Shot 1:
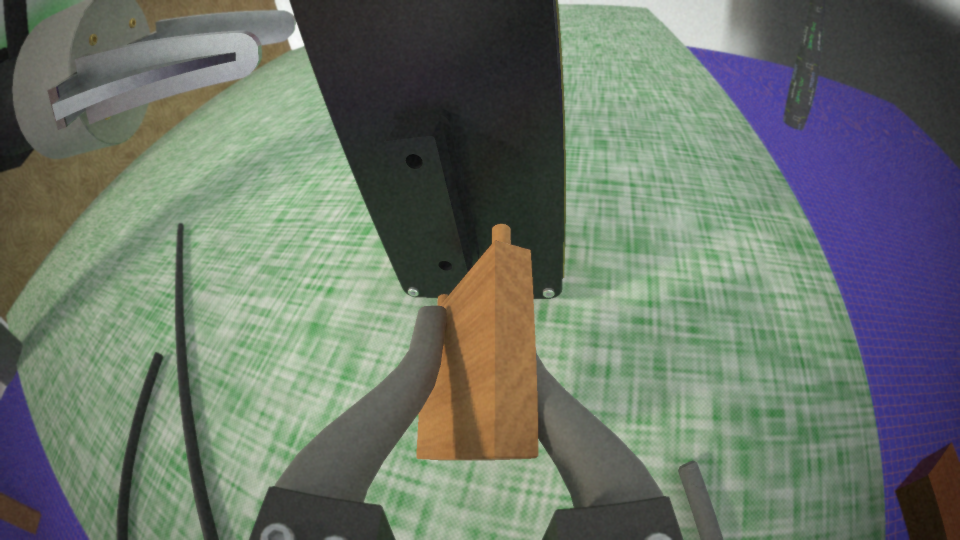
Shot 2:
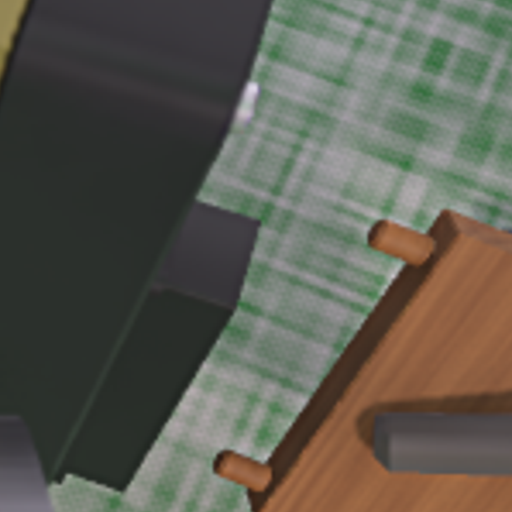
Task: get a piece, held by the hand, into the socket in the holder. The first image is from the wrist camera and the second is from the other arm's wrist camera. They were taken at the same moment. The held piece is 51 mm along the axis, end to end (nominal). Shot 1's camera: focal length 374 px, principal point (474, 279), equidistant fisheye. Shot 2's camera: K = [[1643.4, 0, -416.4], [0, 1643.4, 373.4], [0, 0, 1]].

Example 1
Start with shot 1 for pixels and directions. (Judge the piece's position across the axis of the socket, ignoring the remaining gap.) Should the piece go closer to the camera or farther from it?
Closer

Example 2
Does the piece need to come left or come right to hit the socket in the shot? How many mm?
Left, 13.8 mm

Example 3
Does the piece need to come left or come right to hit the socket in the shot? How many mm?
Left, 13.8 mm

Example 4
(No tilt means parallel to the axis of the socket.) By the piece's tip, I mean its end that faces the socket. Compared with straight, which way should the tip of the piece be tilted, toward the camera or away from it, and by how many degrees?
Away from the camera, 10°

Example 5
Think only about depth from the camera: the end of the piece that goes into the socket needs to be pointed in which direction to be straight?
Away from the camera

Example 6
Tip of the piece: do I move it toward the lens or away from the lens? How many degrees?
Away from the lens, 10°

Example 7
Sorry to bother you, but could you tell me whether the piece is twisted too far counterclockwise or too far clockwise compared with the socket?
Clockwise

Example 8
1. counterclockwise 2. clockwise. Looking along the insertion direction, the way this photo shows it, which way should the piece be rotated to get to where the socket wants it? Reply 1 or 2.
1

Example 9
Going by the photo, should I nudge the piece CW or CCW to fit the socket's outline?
Nudge it 33° CCW.

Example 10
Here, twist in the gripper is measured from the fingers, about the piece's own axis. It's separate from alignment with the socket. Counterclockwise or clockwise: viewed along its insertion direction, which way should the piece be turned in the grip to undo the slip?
It should be turned counterclockwise in the grip.

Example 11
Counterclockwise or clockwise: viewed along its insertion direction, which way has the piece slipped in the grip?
It has slipped clockwise in the grip.

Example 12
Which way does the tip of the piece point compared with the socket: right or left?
Left

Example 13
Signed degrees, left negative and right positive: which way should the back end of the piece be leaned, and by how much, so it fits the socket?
-9°
